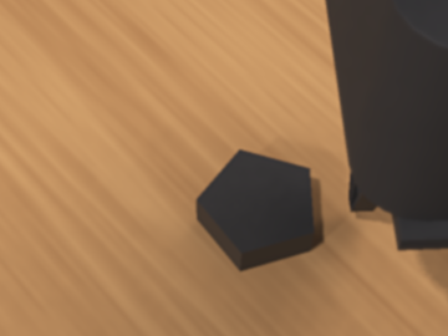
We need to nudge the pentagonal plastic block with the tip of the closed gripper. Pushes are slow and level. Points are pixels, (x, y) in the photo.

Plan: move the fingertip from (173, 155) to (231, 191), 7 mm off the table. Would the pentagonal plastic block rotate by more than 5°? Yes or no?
No
